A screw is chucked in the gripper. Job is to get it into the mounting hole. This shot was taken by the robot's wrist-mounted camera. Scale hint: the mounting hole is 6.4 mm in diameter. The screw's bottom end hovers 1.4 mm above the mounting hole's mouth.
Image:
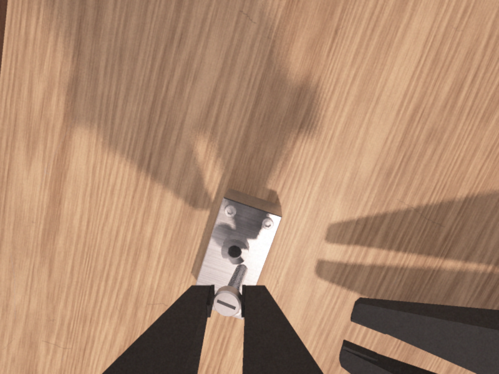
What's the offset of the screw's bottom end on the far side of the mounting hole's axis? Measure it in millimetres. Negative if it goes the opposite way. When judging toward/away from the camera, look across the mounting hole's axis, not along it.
7.2
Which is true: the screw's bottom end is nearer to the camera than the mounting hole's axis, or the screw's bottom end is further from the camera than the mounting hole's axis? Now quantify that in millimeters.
7.2 mm further
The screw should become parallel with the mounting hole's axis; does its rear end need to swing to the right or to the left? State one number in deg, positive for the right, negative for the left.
7
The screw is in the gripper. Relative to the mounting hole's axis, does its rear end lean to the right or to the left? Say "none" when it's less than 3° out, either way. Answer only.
left
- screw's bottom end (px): (242, 269)
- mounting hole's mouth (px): (234, 252)
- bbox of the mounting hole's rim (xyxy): [228, 245, 241, 258]
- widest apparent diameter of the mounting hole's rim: 13 px
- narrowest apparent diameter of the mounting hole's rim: 12 px
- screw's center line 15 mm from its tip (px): (234, 285)
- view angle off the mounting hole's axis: 26°
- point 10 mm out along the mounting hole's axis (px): (231, 261)
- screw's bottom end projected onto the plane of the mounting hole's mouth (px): (242, 267)
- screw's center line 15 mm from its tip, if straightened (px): (238, 285)
